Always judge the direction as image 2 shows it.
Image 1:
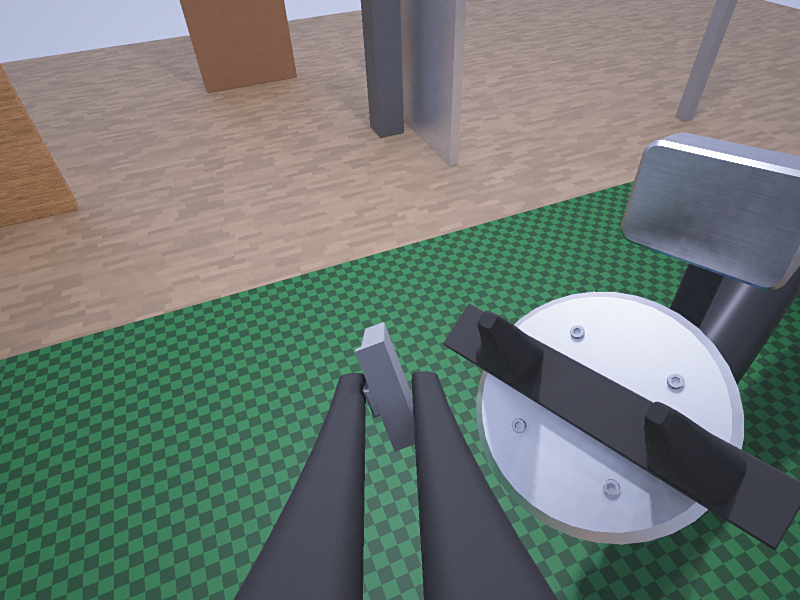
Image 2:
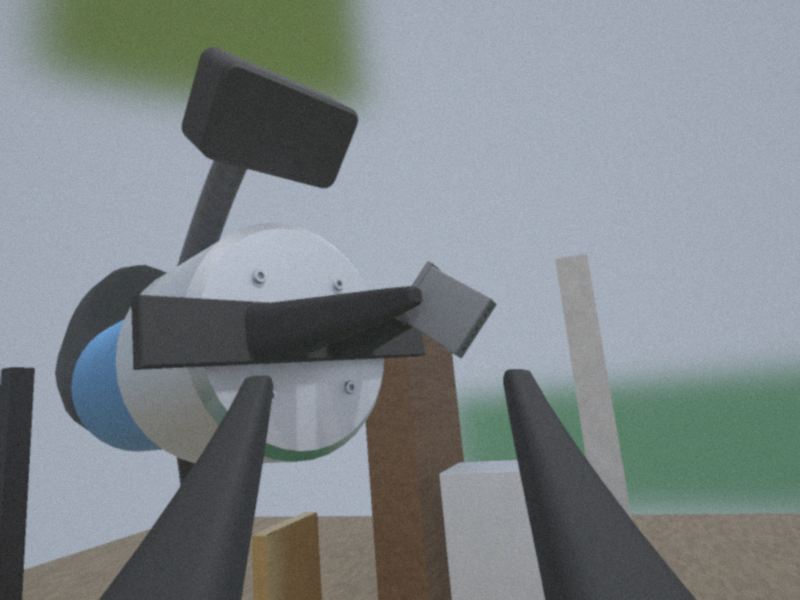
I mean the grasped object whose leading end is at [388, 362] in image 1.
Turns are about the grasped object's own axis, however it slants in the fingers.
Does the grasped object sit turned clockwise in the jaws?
yes

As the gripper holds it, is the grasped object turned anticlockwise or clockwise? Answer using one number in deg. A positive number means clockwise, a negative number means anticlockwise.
19
